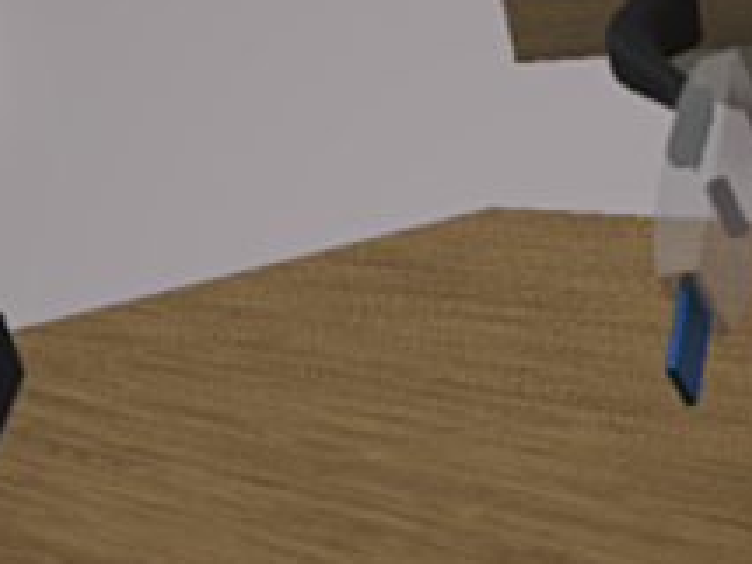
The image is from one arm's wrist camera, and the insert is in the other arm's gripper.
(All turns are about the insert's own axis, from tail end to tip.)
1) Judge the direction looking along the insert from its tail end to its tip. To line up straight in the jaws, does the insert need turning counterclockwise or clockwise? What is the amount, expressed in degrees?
Counterclockwise, 14°
